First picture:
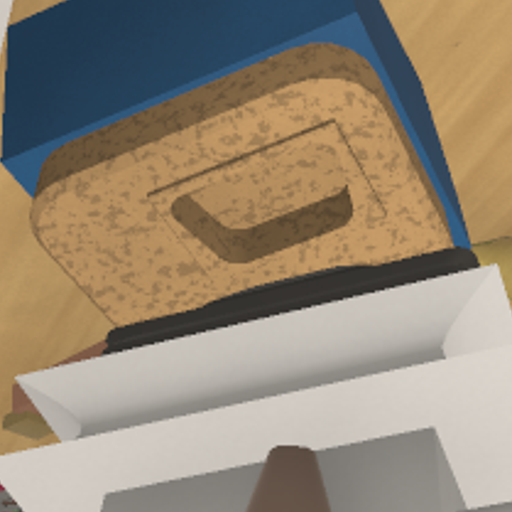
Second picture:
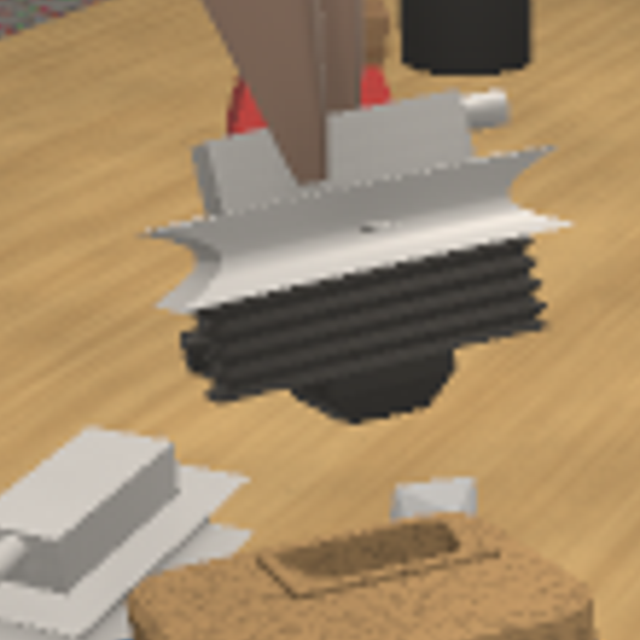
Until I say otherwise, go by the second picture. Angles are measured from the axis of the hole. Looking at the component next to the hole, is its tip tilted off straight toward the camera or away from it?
Its tip is tilted off toward the camera.
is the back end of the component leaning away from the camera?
yes
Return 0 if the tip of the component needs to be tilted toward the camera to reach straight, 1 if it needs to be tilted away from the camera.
1
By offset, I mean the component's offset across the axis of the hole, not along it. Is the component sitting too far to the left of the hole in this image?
No
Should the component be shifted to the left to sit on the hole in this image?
Yes
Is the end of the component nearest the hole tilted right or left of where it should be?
right
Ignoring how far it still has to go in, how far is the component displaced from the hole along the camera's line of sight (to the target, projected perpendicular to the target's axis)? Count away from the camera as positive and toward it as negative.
+1 mm
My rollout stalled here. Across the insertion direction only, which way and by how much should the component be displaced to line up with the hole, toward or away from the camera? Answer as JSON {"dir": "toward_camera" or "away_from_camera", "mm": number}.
{"dir": "toward_camera", "mm": 1}
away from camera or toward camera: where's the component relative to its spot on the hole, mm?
away from camera, 1 mm
